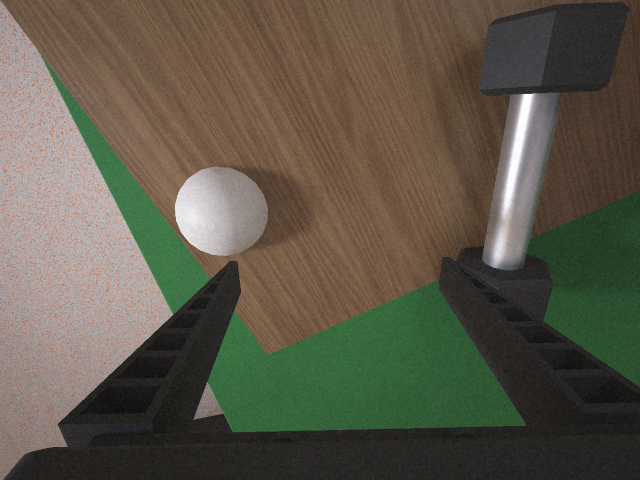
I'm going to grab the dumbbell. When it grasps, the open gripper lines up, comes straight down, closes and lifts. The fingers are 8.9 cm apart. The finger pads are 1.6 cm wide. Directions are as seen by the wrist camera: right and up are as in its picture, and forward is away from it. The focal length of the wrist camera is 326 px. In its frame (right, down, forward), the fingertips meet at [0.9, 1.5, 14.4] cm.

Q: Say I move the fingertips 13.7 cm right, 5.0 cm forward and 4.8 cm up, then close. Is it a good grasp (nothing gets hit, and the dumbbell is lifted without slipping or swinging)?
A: Yes.
